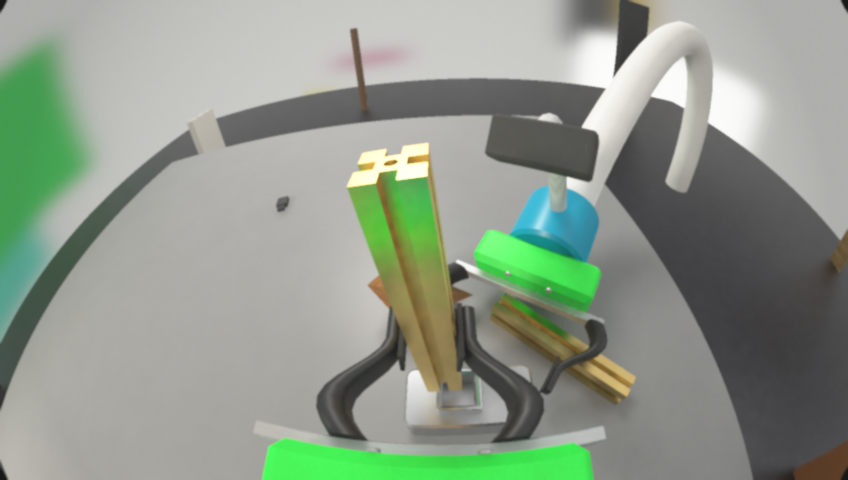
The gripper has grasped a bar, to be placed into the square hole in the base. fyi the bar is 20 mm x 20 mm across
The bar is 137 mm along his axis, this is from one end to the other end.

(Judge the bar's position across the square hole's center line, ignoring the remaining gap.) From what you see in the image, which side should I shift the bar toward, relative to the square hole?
The right
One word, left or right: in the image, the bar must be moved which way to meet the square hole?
right
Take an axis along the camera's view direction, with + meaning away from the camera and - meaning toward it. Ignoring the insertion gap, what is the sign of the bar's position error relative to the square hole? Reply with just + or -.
+
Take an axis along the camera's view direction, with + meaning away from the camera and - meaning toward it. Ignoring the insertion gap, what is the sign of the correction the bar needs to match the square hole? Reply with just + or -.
-
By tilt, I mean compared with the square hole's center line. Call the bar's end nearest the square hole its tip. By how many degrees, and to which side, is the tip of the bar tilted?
5° to the right
